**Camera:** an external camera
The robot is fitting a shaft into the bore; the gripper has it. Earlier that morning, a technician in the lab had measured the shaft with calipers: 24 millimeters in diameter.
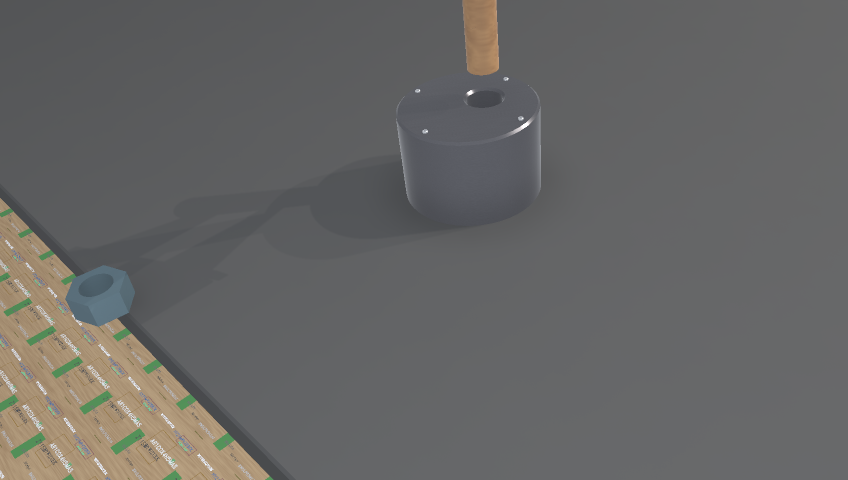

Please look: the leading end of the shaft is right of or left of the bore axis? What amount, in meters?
0.0005 m right
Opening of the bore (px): [484, 97]
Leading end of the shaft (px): [483, 67]
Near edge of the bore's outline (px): [484, 106]
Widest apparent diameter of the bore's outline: 37 px
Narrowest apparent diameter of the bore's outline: 18 px
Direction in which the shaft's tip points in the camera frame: [0.10, 0.78, 0.62]
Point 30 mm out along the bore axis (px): [482, 61]
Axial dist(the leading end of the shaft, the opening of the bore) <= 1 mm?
No
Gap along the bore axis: 0.0254 m
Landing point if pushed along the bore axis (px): [484, 97]
